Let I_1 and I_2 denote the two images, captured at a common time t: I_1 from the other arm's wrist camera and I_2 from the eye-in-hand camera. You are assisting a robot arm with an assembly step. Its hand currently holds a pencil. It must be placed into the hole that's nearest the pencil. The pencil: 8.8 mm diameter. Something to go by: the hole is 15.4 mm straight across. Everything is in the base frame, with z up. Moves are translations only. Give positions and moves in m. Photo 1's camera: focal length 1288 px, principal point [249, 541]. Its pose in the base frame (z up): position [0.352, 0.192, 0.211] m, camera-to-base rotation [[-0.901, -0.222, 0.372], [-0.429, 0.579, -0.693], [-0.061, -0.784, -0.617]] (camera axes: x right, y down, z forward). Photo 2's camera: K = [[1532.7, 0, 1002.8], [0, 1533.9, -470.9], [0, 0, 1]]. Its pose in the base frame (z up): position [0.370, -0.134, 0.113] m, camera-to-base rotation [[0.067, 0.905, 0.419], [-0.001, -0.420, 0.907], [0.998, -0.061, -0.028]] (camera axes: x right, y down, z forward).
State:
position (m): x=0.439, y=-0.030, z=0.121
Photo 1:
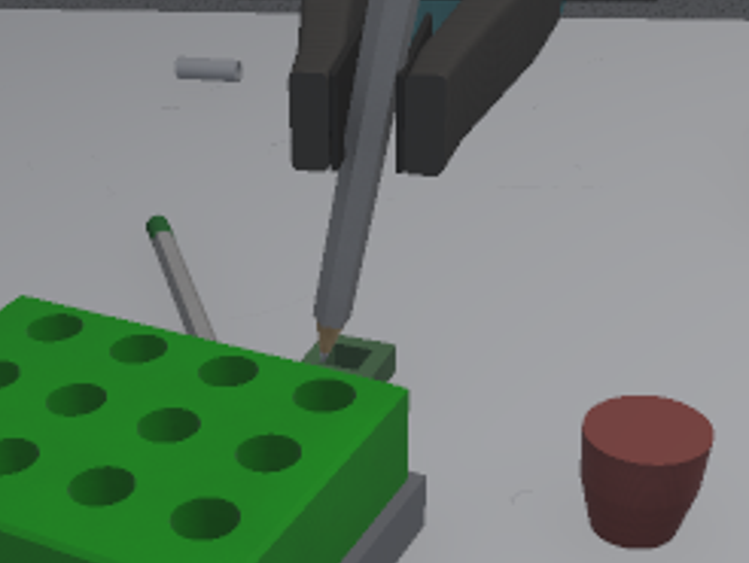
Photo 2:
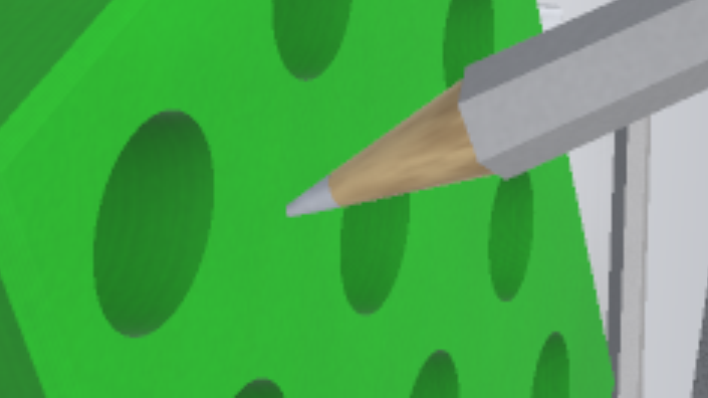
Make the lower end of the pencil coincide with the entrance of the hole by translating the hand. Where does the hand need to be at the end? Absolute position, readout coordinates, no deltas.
x=0.439, y=-0.030, z=0.111
